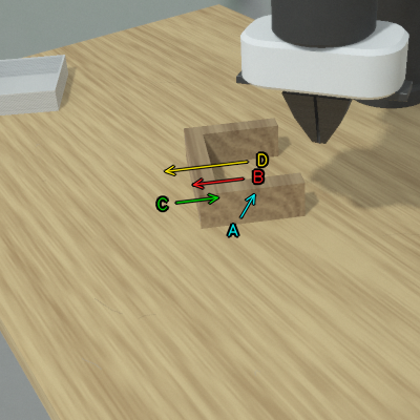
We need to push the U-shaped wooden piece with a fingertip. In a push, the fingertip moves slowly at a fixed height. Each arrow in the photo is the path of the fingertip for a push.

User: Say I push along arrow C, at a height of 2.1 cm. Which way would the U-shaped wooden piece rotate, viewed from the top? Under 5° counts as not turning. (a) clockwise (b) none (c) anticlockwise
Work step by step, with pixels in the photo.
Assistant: The push goes from (176, 202) to (217, 197).
In the photo, it goes mostly right.
The center of mass is at (227, 171).
The push's line passes below the center of mass.
Pushing right, below the center of mass, turns it counterclockwise.
Answer: c
